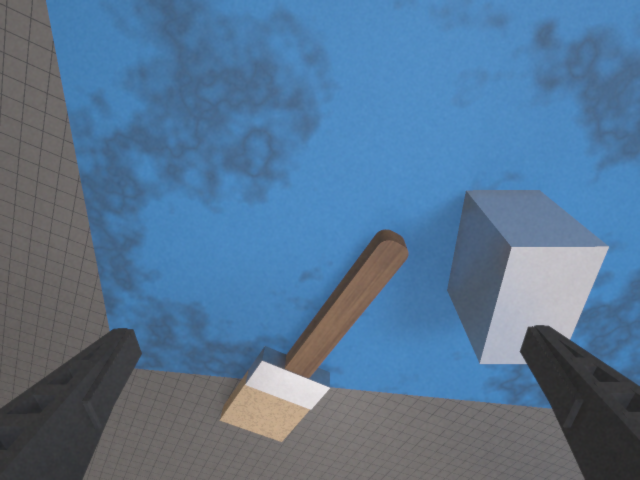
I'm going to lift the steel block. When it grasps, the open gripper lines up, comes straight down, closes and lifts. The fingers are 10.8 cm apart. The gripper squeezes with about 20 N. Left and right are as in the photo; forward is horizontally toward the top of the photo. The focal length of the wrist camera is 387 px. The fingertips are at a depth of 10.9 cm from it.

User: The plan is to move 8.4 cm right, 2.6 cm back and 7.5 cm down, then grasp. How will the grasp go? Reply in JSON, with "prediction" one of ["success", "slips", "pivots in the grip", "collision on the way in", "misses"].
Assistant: {"prediction": "success"}
